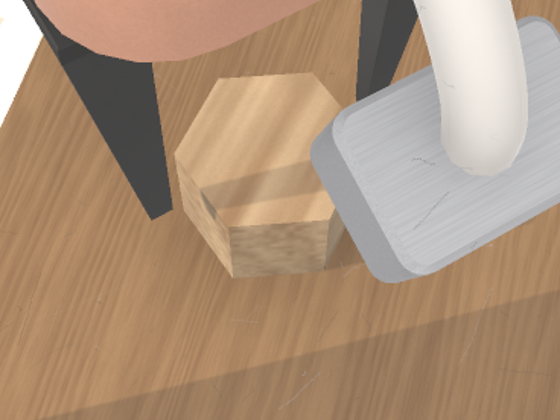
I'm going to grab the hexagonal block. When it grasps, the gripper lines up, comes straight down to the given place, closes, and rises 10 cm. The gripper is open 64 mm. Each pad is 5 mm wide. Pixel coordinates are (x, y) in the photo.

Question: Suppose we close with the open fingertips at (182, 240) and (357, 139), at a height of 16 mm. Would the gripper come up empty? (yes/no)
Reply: no
